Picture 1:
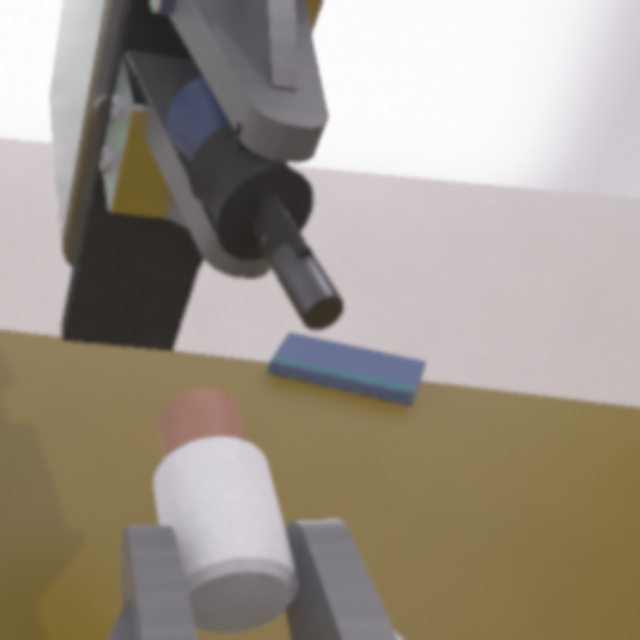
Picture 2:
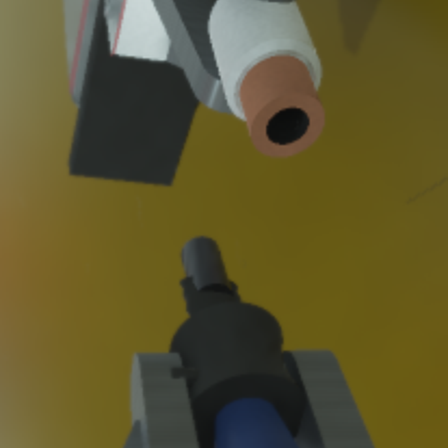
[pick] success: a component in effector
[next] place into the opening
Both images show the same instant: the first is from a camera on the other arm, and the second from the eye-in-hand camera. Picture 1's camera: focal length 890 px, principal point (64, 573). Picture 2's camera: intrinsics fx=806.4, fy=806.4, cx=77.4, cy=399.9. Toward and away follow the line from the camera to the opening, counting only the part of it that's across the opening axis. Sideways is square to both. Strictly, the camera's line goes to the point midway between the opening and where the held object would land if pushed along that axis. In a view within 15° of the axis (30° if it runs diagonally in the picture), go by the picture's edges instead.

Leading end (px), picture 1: (324, 314)
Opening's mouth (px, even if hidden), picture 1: (197, 418)
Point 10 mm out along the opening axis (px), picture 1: (185, 357)
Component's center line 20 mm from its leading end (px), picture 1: (258, 206)
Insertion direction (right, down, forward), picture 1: [0.06, 0.80, -0.60]
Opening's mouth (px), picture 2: (287, 126)
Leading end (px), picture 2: (199, 252)
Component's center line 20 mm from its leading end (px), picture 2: (229, 360)
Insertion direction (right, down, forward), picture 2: [-0.05, -0.80, 0.60]
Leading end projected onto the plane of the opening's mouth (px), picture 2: (191, 211)
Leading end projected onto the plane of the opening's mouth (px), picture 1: (341, 360)
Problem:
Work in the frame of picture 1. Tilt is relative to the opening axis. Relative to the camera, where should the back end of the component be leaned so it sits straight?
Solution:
Away from the camera
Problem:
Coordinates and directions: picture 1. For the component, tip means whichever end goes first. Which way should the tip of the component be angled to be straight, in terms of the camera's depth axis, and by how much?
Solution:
Toward the camera, 5°
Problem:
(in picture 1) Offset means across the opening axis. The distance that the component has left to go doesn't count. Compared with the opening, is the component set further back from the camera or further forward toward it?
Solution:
Further forward
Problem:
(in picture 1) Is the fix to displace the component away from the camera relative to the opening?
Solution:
Yes
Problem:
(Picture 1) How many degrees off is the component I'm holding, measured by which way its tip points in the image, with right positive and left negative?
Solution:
8°
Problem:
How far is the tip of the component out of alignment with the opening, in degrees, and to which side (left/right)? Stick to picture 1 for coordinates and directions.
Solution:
8 degrees, right
